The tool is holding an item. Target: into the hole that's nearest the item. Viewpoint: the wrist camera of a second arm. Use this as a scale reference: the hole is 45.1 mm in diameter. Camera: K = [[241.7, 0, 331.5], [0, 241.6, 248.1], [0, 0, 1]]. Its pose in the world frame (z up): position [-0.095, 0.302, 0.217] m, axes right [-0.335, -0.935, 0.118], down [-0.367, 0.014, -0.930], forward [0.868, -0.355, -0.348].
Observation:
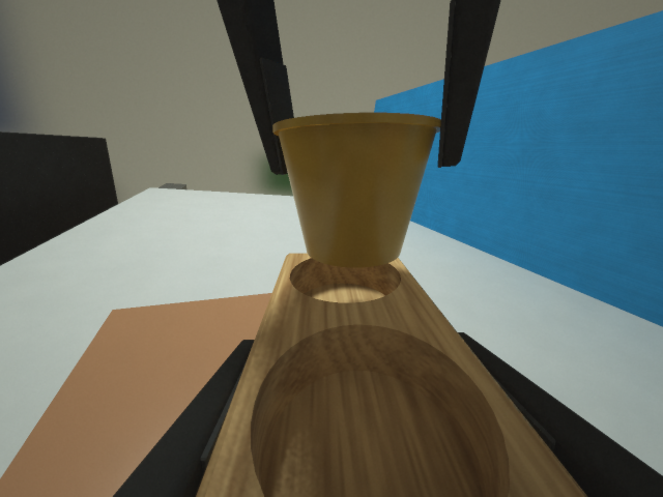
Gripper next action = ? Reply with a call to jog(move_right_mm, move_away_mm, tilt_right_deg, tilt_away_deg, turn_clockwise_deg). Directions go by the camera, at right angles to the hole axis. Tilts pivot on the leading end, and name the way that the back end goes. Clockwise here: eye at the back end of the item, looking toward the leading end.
jog(-3.1, 2.2, 0, 0, 0)

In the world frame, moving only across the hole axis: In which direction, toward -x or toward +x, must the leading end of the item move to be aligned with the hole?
+x

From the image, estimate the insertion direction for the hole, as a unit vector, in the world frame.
[-0.05, -0.12, -0.99]

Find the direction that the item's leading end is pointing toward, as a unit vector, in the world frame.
[-0.05, -0.12, -0.99]
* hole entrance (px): [344, 272]
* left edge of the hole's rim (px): [291, 271]
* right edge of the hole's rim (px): [399, 274]
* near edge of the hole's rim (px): [343, 302]
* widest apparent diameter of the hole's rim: 111 px
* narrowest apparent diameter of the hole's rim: 49 px
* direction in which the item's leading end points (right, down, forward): [0.01, 0.94, 0.34]
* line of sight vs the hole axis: 64°
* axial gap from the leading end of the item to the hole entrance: 11.7 mm
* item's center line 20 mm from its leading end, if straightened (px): [354, 196]
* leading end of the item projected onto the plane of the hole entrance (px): [352, 275]
